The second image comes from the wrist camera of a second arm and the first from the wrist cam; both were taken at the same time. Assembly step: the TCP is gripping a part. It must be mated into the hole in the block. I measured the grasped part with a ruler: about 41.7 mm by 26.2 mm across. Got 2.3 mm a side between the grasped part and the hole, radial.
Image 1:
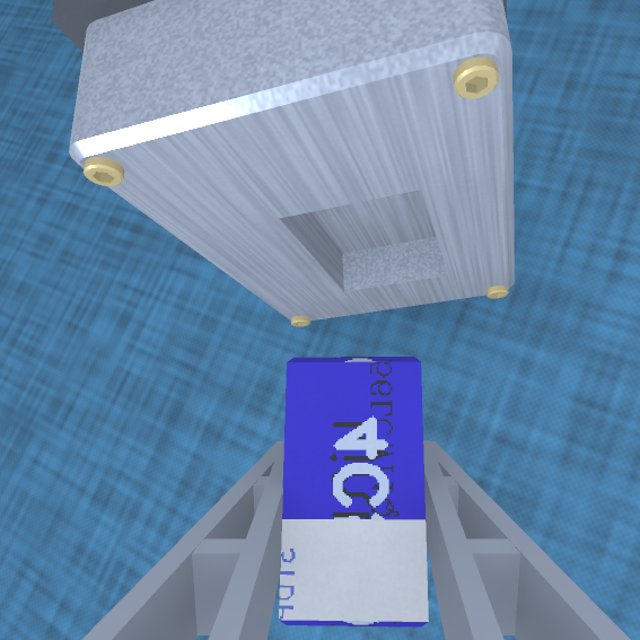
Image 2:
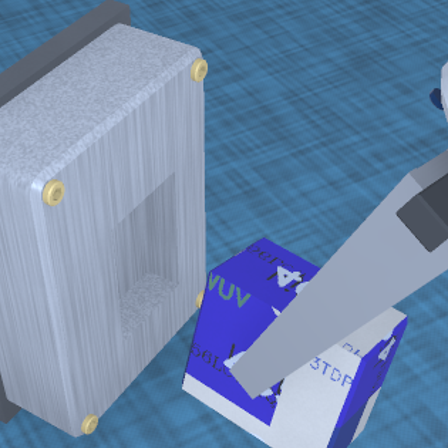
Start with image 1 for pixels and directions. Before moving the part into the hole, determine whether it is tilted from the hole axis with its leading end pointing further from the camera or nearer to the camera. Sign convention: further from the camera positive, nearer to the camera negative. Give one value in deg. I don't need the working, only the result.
-5

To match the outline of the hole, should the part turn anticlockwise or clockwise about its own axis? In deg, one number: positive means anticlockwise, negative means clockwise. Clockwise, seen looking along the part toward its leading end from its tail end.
14

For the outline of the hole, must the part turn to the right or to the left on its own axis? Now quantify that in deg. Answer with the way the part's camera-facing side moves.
Left, 14°

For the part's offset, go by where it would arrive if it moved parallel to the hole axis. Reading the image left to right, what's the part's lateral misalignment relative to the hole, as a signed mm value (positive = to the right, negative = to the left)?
-6.0 mm

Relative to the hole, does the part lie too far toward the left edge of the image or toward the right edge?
It lies too far toward the left edge.

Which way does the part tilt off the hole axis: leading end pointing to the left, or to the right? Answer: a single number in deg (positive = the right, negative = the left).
3

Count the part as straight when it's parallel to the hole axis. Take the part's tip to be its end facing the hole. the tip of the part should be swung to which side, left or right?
left

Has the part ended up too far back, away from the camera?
Yes

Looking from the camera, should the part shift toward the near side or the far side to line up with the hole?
Near side

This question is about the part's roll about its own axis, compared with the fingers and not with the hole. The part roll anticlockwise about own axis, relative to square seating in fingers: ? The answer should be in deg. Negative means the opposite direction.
2

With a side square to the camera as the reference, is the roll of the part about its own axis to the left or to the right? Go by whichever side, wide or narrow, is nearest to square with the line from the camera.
Left
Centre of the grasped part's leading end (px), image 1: (357, 370)
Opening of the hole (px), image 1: (375, 250)
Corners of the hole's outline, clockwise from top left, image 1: (278, 218), (420, 189), (448, 275), (344, 292)
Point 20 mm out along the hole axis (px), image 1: (380, 327)
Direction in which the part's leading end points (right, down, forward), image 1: [0.00, -0.97, 0.23]
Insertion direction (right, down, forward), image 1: [-0.05, -0.95, 0.32]
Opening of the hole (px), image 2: (148, 259)
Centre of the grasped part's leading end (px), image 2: (219, 311)
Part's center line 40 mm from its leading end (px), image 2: (339, 383)
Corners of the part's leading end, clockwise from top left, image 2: (209, 271), (257, 240), (227, 346), (181, 381)
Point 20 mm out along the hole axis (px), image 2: (204, 284)
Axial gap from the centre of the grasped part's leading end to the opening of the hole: 29.2 mm
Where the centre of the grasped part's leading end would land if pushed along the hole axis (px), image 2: (136, 274)
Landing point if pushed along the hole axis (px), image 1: (351, 256)

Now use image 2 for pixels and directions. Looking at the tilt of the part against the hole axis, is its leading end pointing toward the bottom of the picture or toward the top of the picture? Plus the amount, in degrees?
Up, 6°

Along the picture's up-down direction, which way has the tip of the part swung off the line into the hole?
Upward
